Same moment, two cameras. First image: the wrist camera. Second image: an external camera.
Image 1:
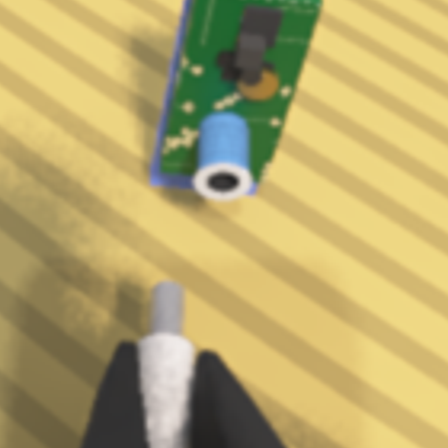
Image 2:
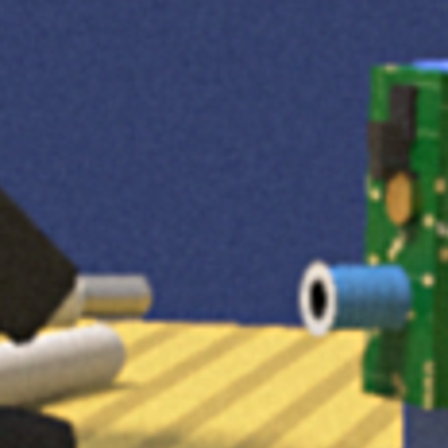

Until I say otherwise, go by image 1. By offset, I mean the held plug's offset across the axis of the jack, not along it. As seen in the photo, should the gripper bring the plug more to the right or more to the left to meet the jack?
It should bring it more to the right.
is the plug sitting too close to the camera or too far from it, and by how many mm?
too close to the camera, 1 mm
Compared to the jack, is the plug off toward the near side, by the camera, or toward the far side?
Toward the near side, 1 mm.
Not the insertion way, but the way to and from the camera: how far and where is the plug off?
1 mm too close to the camera
